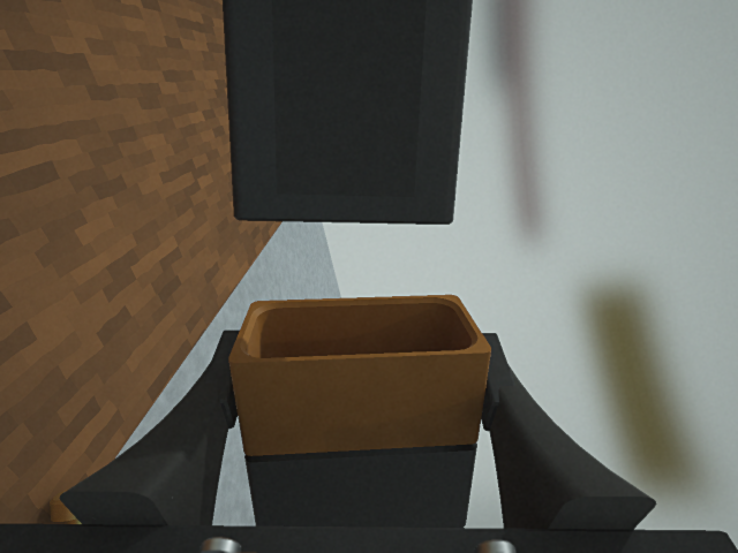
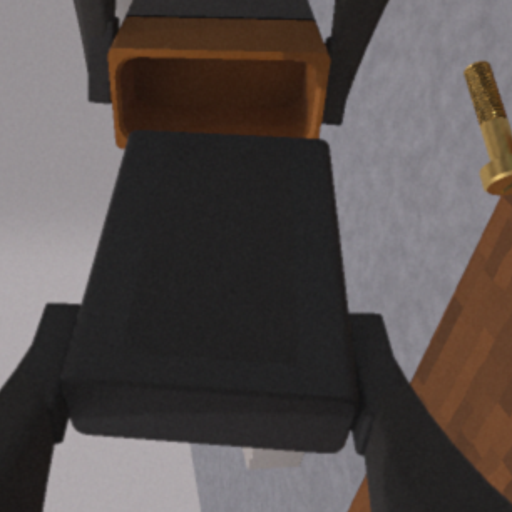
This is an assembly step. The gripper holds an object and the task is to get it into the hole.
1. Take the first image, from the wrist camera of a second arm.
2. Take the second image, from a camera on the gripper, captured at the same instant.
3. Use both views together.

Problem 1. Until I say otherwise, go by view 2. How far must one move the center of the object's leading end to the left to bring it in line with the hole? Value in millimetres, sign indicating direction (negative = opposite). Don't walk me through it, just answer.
+2.5
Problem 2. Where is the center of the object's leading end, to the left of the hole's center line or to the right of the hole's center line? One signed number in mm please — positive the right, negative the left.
+2.5
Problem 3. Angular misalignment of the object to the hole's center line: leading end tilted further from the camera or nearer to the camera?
nearer
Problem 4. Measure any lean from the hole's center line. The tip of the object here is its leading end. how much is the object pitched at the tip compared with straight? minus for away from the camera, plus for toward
+8°
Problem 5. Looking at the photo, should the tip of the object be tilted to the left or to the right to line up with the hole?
To the left.
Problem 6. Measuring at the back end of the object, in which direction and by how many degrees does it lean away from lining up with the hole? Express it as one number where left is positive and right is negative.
+3°
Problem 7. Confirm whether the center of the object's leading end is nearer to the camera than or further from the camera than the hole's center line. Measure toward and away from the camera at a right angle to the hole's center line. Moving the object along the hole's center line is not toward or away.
further
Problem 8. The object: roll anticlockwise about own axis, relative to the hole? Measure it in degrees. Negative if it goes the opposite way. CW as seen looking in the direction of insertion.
0
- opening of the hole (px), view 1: [358, 323]
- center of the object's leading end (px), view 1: [344, 218]
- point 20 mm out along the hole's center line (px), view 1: [358, 235]
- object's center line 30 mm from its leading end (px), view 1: [347, 53]
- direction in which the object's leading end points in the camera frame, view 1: [-0.03, 0.96, 0.26]
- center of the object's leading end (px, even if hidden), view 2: [227, 164]
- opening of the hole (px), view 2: [217, 104]
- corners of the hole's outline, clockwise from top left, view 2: [117, 58], [320, 62], [308, 146], [124, 141]
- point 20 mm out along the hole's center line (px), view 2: [215, 144]
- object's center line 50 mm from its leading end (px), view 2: [210, 367]
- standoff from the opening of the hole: 22.8 mm
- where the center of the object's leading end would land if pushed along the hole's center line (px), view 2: [227, 117]
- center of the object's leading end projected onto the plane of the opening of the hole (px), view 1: [346, 316]
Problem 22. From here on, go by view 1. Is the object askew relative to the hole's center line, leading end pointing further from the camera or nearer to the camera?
nearer
